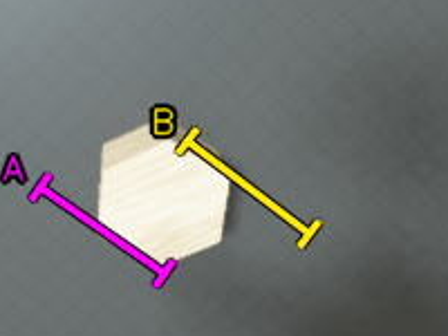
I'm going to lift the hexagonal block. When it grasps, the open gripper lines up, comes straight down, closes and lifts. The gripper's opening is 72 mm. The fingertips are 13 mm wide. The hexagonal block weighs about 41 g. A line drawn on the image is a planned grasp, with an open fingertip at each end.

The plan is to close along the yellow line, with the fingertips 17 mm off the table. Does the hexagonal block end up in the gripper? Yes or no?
No
